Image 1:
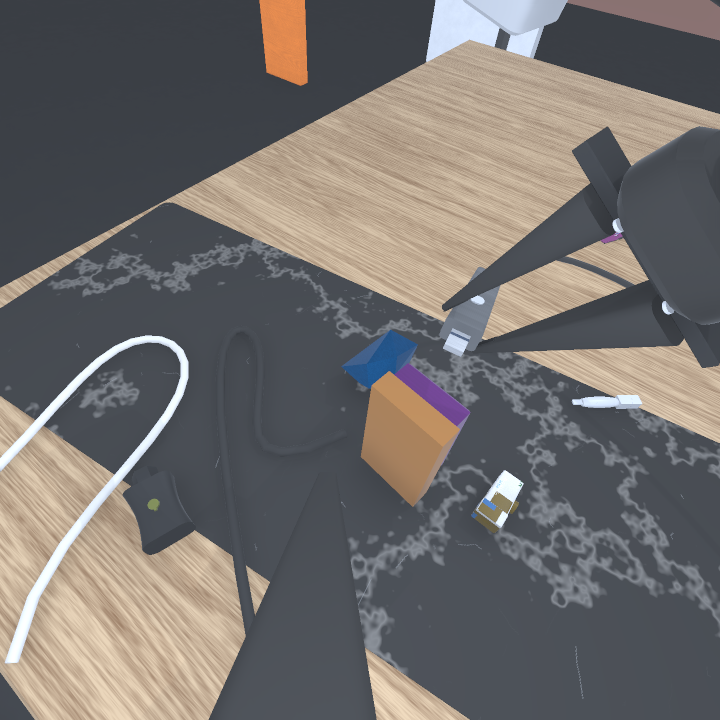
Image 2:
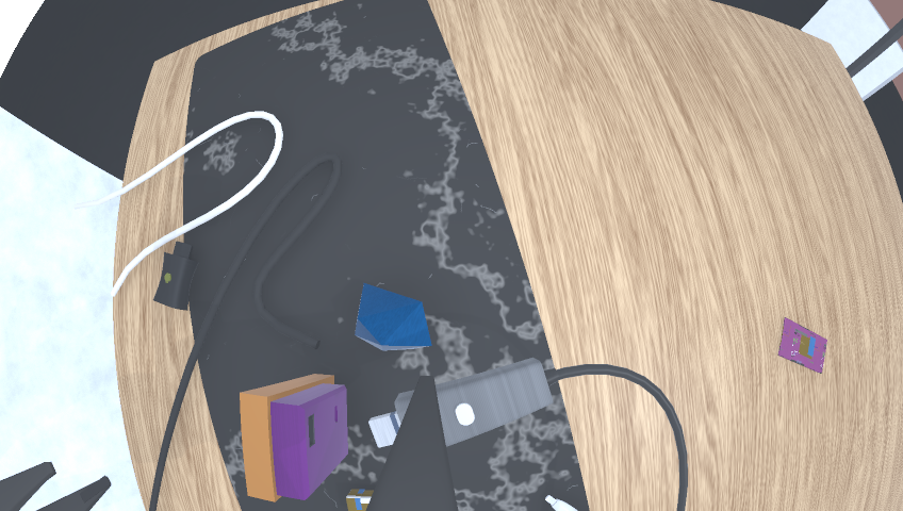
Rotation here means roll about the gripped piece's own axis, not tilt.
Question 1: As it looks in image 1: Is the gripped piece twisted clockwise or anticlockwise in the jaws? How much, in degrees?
Anticlockwise, 29.9°
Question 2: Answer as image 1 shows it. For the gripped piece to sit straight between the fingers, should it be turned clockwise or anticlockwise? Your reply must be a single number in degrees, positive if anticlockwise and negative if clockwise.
-29.9
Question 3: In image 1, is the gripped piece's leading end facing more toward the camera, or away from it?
Toward
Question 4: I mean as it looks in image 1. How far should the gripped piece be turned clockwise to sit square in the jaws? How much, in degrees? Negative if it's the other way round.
29.9
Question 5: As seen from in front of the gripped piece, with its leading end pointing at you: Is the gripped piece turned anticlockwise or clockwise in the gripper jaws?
Anticlockwise
